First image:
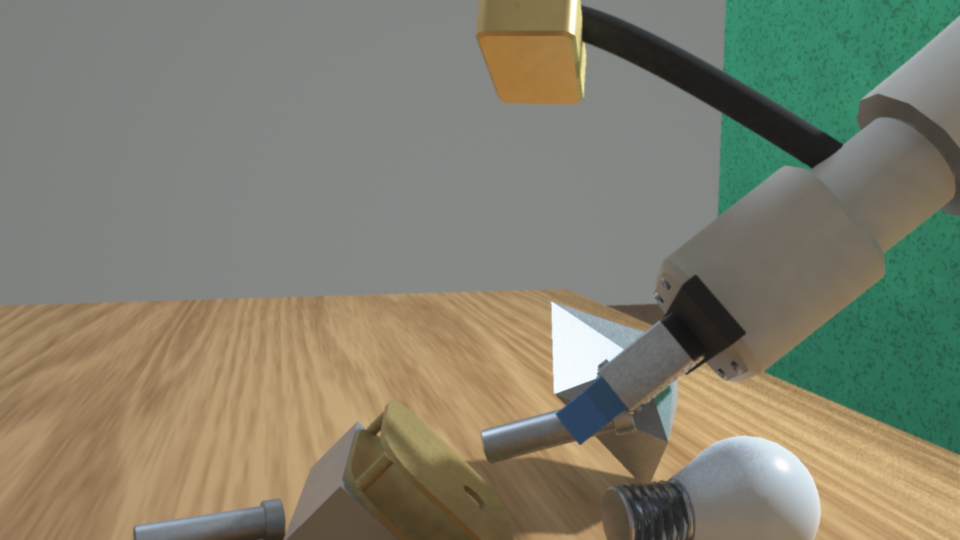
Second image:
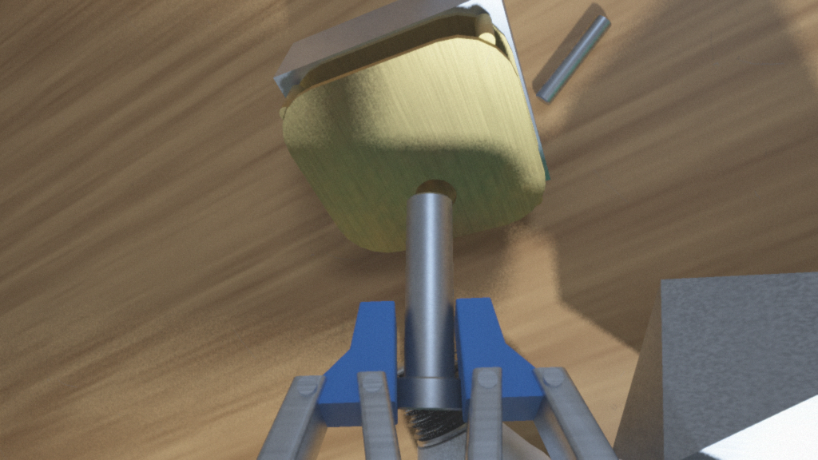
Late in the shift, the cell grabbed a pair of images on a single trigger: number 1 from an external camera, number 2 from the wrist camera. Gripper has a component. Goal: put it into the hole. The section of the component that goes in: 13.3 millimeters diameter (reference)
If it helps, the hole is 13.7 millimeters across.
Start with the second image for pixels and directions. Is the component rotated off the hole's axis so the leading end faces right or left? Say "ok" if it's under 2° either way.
Left
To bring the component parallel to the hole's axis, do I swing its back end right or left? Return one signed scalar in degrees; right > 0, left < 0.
-2
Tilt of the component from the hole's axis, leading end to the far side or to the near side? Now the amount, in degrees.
29° to the near side
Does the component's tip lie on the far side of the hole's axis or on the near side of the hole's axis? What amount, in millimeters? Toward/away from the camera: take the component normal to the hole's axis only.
11.4 mm to the near side
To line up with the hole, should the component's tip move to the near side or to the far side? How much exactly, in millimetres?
11.4 mm to the far side
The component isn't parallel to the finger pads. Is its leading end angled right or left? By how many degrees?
3° right
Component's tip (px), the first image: (485,447)
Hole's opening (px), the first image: (476,498)
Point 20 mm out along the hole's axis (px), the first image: (512,462)
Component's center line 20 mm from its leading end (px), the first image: (534,433)
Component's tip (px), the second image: (429,200)
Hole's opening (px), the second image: (435,195)
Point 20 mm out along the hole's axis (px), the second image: (434,236)
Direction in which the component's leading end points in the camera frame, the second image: [0.01, -0.94, 0.33]
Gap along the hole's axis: 16.7 mm
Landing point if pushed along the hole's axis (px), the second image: (431,167)
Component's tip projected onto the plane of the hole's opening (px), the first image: (455,477)
